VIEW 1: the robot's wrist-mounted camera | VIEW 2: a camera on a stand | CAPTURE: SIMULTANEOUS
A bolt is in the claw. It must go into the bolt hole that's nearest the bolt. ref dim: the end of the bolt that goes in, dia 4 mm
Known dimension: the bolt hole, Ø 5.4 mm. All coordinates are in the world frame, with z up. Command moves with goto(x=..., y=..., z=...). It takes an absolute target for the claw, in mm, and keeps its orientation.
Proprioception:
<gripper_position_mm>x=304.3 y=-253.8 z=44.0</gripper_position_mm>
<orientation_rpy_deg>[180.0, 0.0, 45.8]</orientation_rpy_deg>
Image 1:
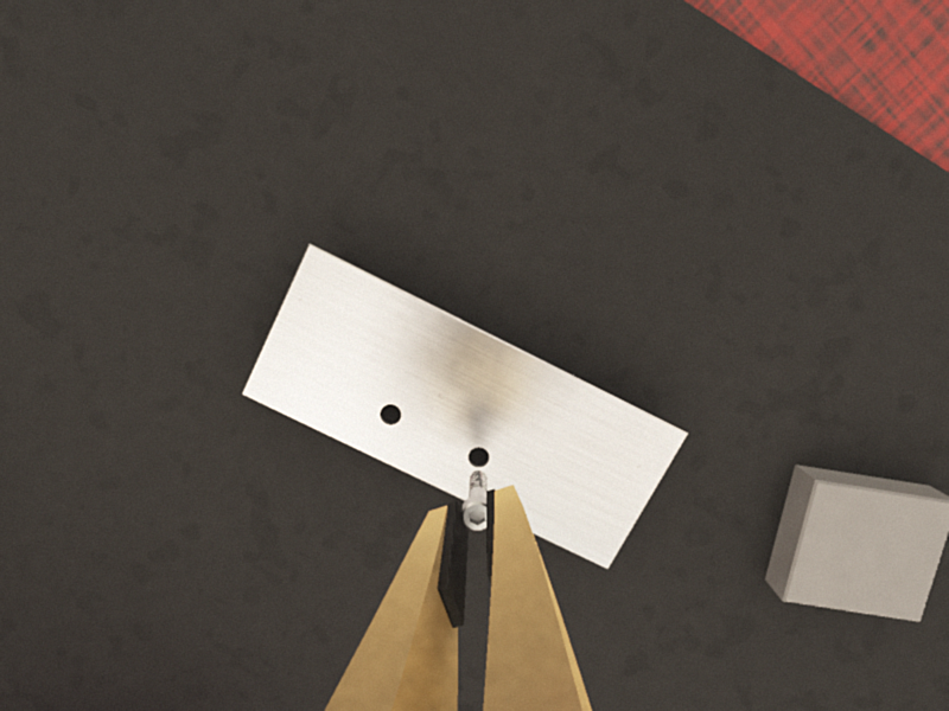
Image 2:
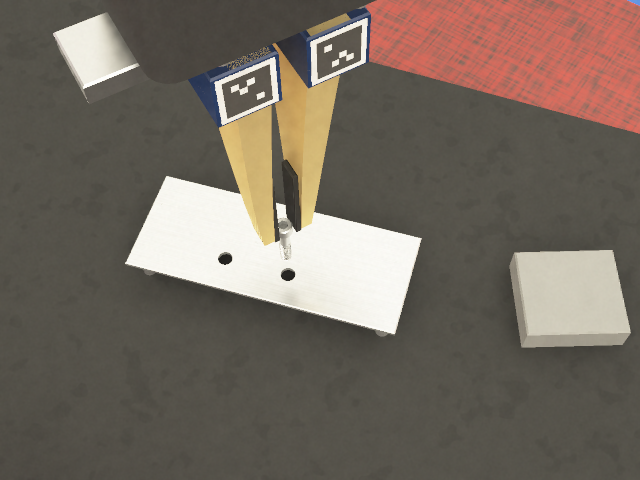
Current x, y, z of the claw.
x=304.3 y=-253.8 z=44.0
